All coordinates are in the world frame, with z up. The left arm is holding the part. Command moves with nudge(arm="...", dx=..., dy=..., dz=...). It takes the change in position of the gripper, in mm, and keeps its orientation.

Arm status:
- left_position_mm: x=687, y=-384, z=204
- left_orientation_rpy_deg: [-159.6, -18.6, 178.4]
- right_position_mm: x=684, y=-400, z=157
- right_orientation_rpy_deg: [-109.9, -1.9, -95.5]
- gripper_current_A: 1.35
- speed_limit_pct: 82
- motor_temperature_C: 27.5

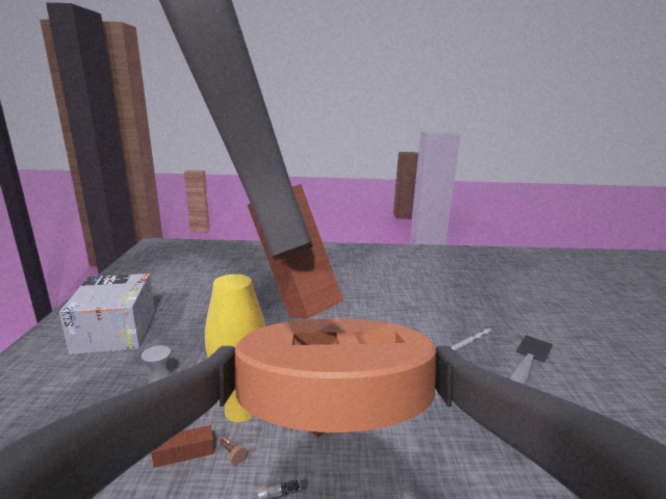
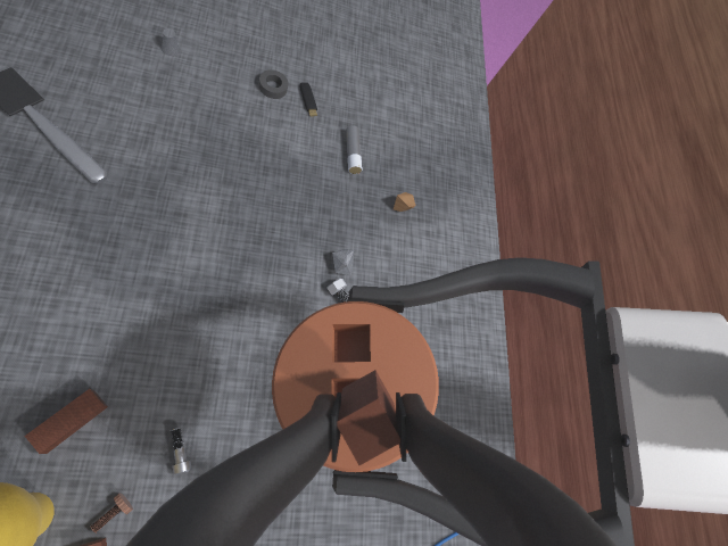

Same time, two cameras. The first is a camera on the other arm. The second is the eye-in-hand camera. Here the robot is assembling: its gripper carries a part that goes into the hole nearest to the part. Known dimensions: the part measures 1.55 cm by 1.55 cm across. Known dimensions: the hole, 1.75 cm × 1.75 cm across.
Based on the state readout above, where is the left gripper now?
x=687, y=-384, z=204
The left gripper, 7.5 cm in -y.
nudge(arm="left", dx=0, dy=-75, dz=0)
